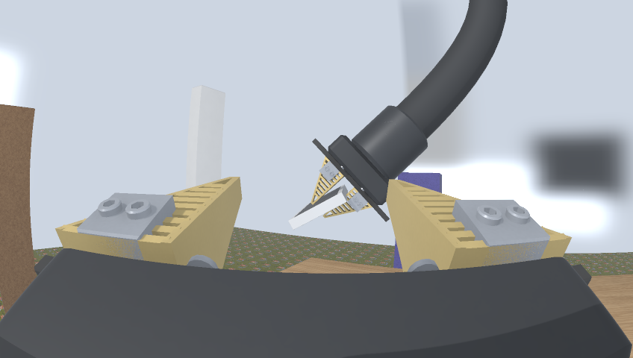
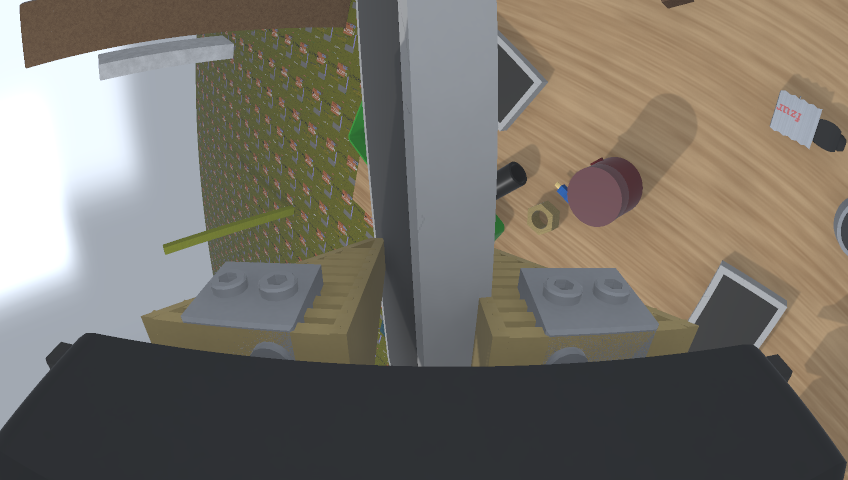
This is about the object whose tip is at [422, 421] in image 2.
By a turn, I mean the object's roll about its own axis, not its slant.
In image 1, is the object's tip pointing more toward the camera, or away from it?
Toward

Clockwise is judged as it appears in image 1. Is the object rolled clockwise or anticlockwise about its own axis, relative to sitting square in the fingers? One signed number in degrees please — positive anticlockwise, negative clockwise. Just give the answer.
-14
